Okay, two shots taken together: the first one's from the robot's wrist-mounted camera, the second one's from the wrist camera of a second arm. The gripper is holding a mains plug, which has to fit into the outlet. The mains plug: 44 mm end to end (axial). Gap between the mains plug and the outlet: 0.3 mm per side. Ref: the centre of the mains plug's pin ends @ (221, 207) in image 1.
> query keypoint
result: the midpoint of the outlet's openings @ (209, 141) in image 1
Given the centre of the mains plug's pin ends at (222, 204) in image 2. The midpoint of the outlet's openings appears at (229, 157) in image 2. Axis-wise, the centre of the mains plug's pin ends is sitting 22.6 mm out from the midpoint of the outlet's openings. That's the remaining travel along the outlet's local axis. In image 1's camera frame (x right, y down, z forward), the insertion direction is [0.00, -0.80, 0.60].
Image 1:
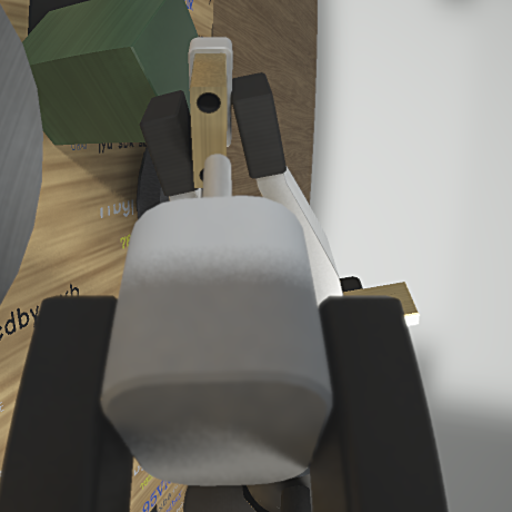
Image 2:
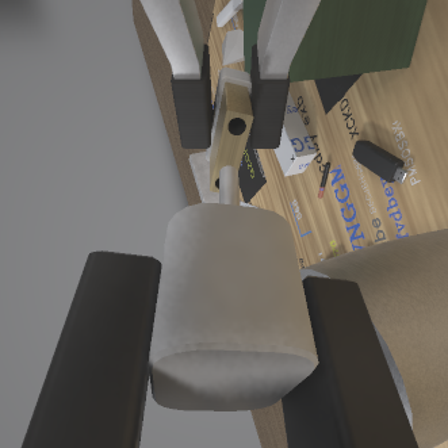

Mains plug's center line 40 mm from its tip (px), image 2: (224, 362)
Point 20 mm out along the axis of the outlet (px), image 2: (231, 199)
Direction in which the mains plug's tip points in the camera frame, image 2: [-0.03, -0.80, 0.60]
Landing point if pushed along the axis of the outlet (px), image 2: (221, 155)
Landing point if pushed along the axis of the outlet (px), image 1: (221, 141)
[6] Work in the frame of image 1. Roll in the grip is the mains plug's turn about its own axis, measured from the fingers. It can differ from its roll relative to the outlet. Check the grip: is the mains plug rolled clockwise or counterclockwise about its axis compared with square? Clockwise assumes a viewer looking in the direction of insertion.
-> Counterclockwise
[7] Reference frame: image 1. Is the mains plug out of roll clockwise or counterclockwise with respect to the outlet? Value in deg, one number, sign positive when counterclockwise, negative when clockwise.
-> 3.5
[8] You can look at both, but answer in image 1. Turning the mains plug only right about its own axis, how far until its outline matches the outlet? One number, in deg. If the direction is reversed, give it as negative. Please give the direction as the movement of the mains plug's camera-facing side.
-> 3.5
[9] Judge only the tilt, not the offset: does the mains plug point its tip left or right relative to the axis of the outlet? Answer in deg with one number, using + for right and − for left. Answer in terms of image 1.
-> 0.0
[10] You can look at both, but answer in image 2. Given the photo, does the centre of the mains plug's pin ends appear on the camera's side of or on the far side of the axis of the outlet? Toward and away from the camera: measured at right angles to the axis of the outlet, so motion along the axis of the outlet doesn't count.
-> Camera's side
